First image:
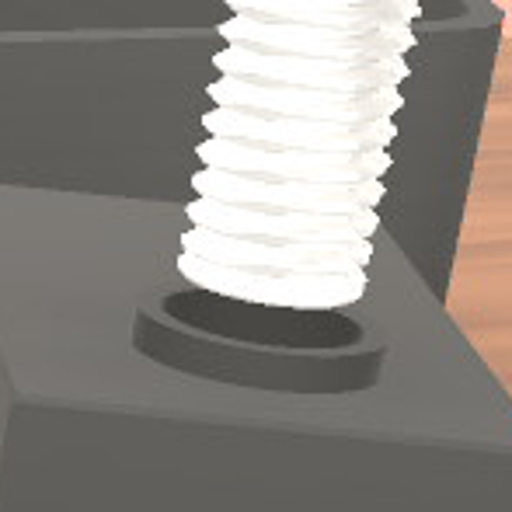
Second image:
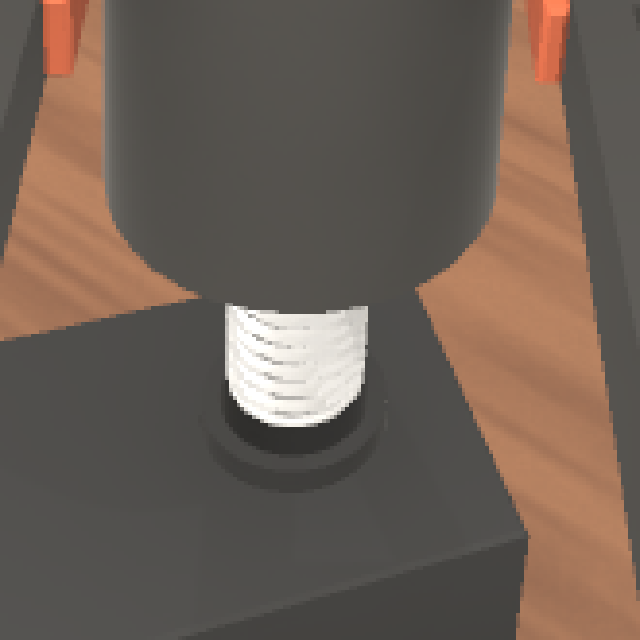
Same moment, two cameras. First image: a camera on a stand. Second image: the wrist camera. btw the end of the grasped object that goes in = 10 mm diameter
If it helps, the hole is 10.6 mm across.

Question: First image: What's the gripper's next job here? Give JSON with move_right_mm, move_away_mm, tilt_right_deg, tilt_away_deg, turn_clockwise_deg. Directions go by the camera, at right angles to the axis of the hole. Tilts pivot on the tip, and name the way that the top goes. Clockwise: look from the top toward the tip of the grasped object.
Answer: {"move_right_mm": 0.0, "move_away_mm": 0.0, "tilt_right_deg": 0, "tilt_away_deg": 0, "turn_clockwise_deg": 0}
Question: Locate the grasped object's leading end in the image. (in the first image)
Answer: [269, 282]
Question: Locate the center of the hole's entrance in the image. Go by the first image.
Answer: [262, 318]
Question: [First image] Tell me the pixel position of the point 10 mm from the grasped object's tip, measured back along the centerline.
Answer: [305, 94]
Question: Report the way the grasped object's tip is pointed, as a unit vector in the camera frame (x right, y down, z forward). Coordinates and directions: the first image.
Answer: [-0.10, 0.92, 0.39]
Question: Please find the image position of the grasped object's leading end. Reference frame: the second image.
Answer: [295, 374]
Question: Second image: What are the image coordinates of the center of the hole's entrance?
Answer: [294, 393]
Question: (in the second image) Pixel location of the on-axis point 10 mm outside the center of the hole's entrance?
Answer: [299, 290]
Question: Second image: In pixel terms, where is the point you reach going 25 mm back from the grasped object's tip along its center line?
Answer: [306, 95]
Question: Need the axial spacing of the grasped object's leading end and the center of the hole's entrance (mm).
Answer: 2 mm
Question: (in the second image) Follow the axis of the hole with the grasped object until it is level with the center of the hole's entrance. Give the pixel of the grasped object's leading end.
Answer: [294, 393]
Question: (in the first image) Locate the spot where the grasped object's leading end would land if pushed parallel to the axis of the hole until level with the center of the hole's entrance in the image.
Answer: [262, 318]
